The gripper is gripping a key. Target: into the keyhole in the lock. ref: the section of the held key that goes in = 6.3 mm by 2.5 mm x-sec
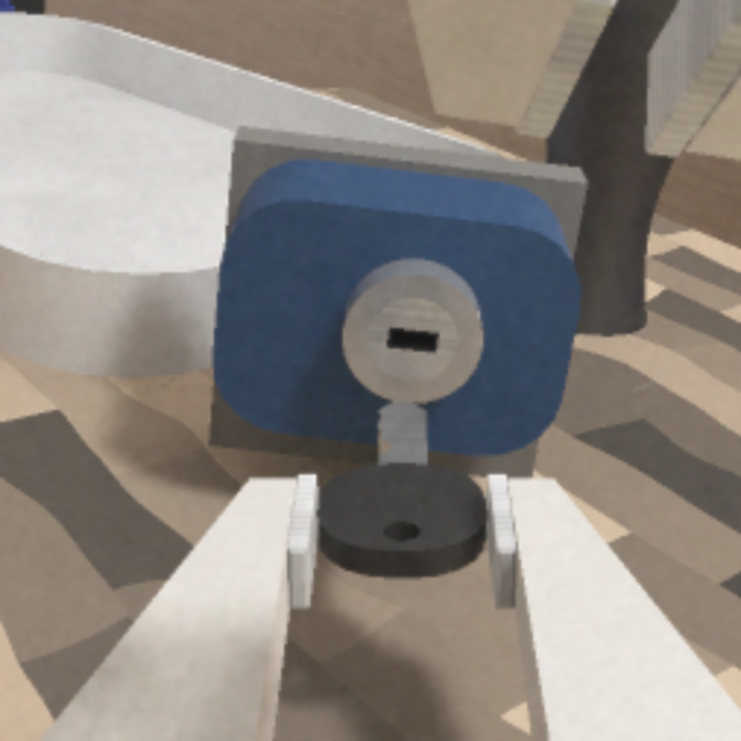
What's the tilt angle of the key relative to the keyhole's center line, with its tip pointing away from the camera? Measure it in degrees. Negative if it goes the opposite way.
0
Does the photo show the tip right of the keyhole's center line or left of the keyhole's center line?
left
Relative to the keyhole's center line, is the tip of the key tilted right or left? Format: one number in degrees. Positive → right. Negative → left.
0
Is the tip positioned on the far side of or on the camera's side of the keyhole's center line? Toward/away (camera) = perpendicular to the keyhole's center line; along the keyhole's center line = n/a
far side
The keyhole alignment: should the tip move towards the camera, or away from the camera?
towards
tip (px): (401, 409)
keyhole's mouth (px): (412, 340)
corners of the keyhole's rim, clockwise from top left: (389, 326), (439, 332), (436, 353), (386, 347)
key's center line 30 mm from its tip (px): (402, 527)
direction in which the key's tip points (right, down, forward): [0.01, -0.38, 0.93]
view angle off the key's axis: 27 deg
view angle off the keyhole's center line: 24 deg
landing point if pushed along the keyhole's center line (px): (401, 393)
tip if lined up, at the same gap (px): (413, 354)
